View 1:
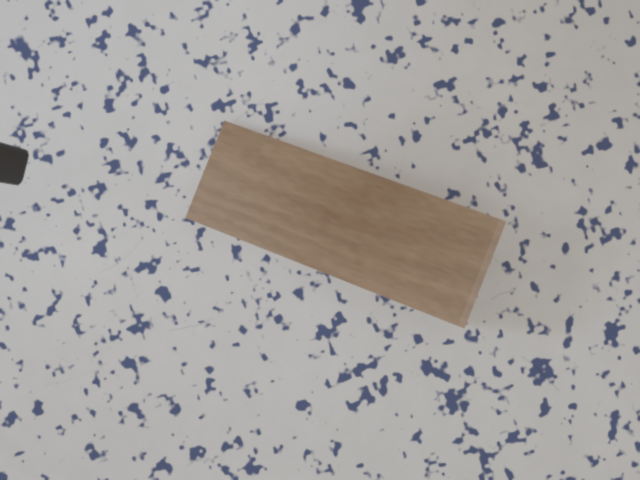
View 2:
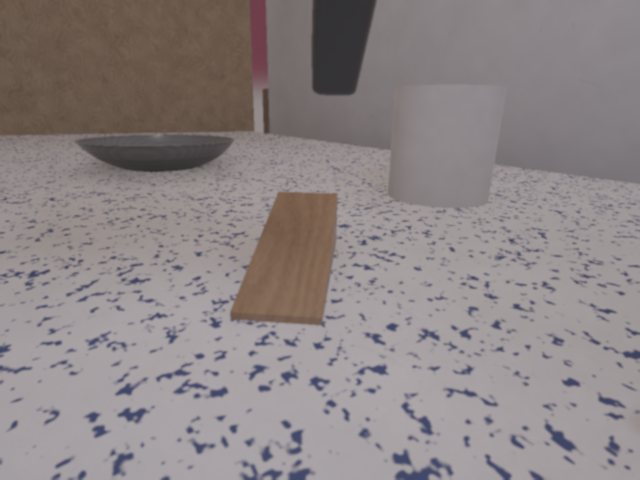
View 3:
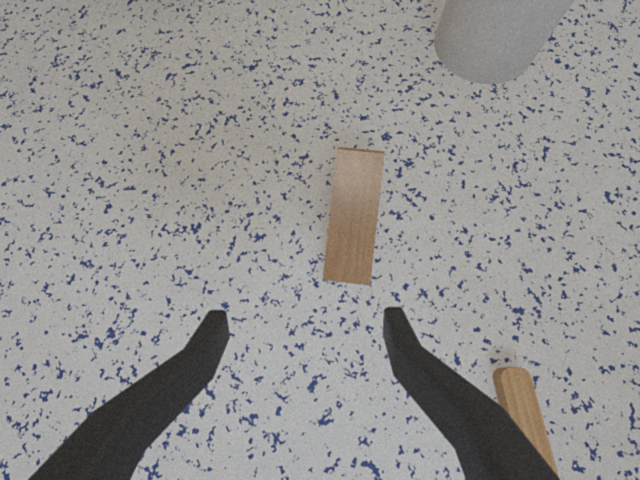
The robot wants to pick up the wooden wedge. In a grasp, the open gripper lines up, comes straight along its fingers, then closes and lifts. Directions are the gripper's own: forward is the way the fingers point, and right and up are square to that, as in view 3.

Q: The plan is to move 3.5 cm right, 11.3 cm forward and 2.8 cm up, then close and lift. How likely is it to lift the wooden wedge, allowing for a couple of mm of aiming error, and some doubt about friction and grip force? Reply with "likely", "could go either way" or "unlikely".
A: likely

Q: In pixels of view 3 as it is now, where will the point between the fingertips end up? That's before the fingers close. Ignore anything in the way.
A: (359, 196)
